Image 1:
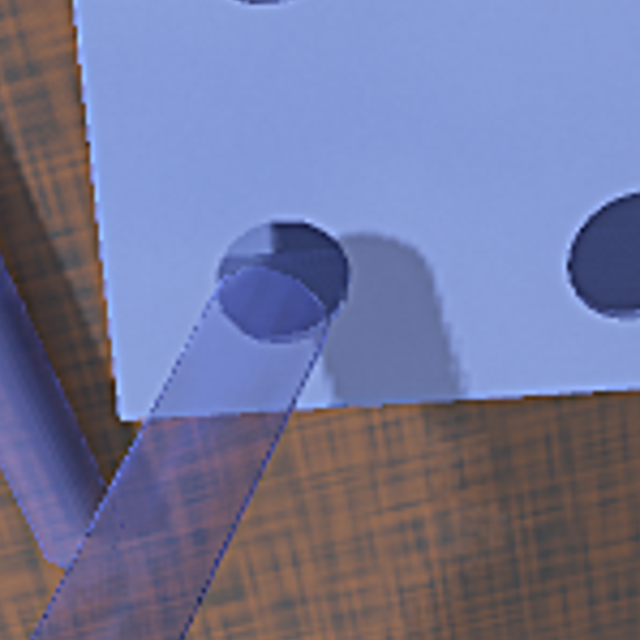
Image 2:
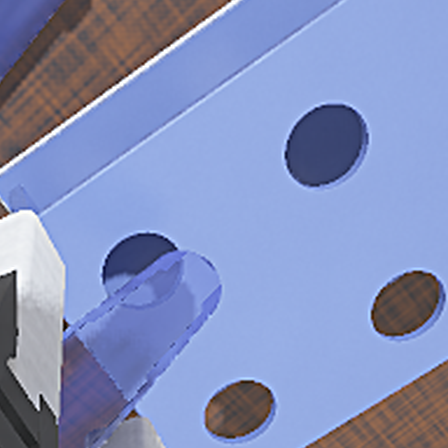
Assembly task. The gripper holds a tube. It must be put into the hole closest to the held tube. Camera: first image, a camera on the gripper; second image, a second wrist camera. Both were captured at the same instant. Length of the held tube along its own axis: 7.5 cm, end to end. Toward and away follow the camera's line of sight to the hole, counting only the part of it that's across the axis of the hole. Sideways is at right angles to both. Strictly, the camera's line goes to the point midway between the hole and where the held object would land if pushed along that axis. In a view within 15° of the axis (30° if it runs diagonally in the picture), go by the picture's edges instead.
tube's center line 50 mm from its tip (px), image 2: (71, 395)
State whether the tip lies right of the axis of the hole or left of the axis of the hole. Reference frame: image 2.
right
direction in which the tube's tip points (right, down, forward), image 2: [0.37, -0.33, 0.87]
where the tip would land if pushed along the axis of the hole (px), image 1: (271, 243)
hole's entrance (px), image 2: (142, 272)
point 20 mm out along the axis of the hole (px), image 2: (170, 319)
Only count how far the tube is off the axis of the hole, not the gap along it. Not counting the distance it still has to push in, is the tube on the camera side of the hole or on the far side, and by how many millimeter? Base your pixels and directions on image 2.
On the camera side, 1 mm.
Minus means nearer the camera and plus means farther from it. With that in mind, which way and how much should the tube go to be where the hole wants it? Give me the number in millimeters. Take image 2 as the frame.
+1 mm
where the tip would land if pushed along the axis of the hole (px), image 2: (162, 252)
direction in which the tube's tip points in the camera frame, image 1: [0.43, -0.80, 0.42]
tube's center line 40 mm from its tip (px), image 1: (115, 623)
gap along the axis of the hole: 16 mm
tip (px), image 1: (273, 307)
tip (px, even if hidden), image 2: (184, 286)
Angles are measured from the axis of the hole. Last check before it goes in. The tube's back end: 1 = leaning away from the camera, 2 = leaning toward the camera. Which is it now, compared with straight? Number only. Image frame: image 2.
2
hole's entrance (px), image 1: (283, 283)
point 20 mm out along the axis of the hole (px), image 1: (287, 369)
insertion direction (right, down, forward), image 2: [-0.14, -0.48, 0.87]
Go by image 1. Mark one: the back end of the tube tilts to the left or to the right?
left
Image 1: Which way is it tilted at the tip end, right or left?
right
